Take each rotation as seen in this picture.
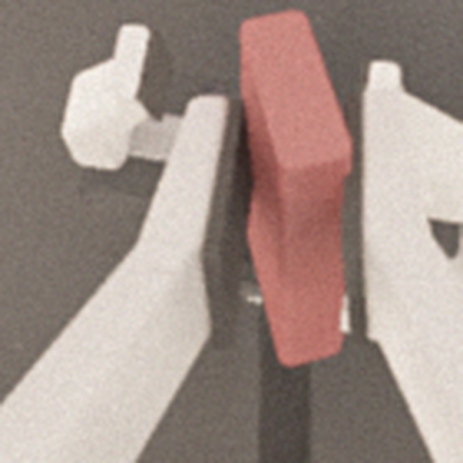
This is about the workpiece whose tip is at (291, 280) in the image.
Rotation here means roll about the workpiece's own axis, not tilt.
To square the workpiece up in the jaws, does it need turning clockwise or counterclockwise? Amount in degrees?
Clockwise, 16.6 degrees
